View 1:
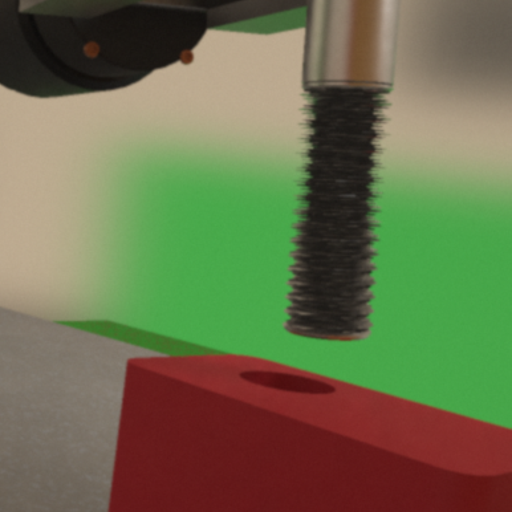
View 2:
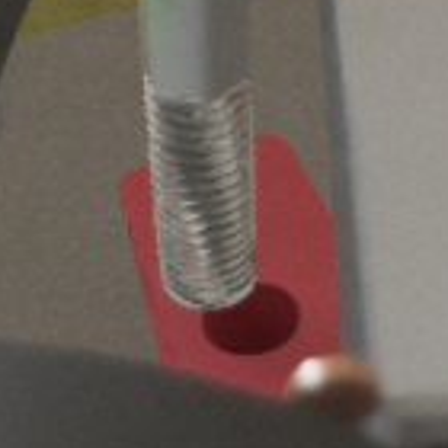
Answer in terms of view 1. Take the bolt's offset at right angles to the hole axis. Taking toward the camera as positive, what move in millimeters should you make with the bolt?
3.4 mm
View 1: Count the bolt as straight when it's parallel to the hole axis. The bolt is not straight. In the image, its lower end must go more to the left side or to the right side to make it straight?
left
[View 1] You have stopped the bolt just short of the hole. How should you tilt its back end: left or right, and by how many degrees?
Right, 4°
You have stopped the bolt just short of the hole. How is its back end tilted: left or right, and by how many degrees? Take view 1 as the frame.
Left, 4°
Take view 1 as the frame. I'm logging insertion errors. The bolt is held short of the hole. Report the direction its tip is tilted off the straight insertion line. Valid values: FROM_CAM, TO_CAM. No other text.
FROM_CAM
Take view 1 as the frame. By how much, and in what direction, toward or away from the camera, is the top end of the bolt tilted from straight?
3° toward the camera
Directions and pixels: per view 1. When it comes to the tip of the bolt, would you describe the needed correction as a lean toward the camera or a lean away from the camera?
Toward
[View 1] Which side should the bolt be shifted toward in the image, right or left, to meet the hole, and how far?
Left, 7.0 mm
